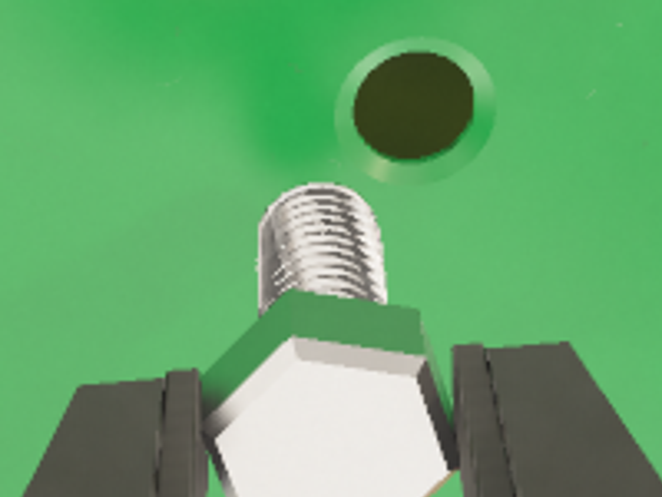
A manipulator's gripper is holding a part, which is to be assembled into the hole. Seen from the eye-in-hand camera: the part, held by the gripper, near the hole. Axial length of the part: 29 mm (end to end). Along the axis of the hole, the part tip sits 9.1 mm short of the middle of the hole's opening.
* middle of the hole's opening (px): [416, 112]
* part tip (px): [318, 232]
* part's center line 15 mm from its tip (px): [325, 337]
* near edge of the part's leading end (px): [304, 182]
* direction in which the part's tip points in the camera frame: [-0.11, -0.32, 0.94]
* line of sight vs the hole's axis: 28°
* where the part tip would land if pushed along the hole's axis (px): [308, 179]

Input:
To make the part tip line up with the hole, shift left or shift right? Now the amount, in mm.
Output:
right, 10.4 mm

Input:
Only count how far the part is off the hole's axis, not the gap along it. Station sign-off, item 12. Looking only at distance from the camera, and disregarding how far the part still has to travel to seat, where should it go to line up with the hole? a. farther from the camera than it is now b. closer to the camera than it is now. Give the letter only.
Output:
b

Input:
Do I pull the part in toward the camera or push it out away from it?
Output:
Pull it in toward the camera, 3.4 mm.

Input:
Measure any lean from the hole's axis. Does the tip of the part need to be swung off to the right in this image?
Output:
No.

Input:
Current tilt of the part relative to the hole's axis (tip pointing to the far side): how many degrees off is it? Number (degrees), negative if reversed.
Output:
1
